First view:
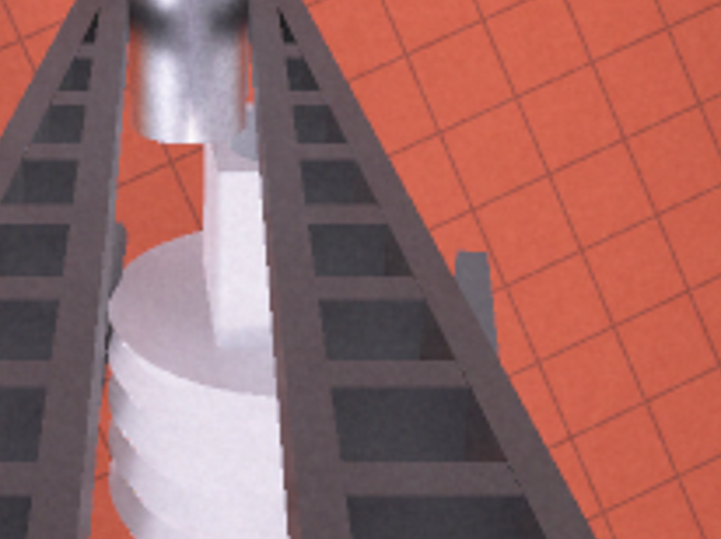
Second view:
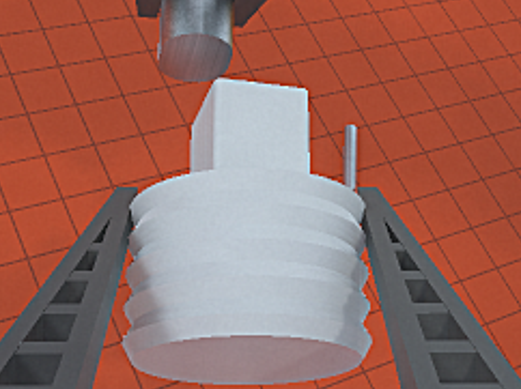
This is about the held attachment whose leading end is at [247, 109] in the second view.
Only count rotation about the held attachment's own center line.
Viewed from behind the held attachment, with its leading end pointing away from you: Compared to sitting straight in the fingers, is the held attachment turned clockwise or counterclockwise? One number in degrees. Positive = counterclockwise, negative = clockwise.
-15
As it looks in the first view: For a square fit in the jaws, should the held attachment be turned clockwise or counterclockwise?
clockwise
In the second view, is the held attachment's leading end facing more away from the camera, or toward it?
away
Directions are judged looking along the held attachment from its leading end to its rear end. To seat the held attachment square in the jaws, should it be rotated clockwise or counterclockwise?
clockwise
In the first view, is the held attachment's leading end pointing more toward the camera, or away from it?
toward
